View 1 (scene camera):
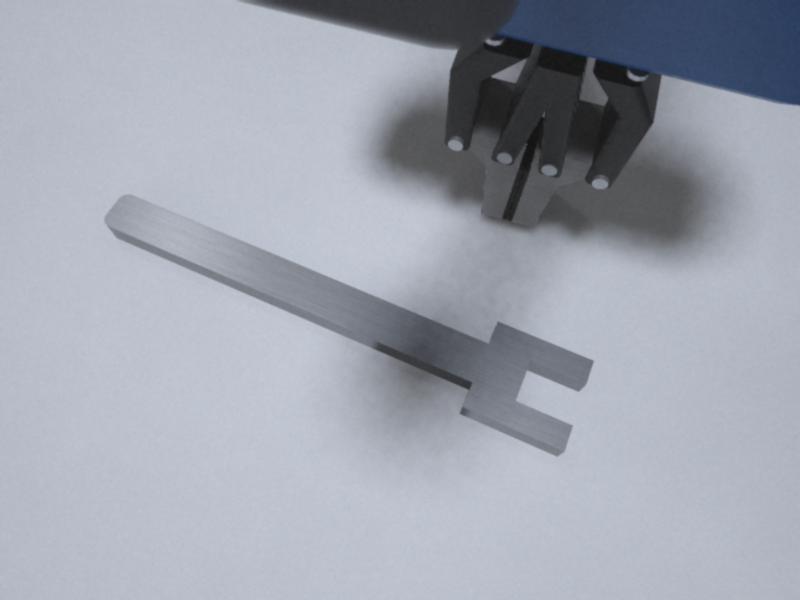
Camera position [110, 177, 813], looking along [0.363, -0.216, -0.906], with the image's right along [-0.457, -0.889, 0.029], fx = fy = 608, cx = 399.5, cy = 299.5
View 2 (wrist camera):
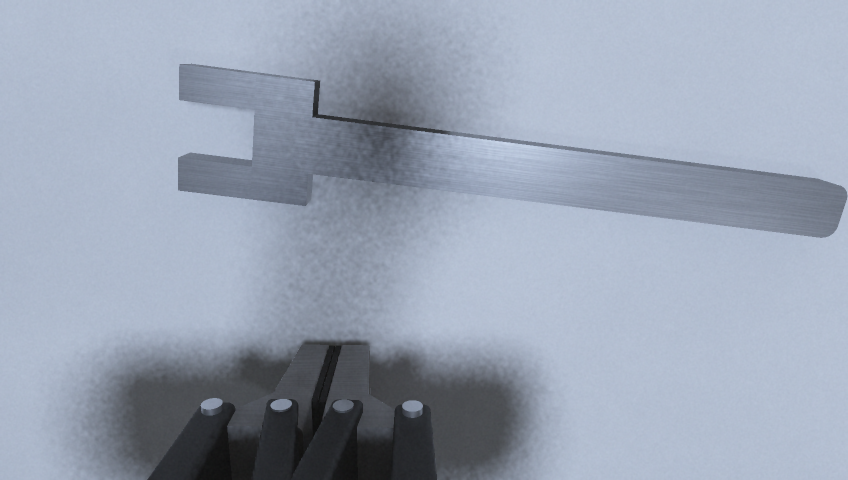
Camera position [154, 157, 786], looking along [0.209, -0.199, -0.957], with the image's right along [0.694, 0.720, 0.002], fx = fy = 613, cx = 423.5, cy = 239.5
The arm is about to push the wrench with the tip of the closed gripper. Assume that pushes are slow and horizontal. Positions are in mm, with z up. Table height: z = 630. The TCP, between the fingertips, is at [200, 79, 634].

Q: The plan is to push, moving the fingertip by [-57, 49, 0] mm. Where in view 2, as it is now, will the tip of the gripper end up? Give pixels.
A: [305, 107]

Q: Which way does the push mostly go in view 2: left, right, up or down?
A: up

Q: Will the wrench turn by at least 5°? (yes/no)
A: yes
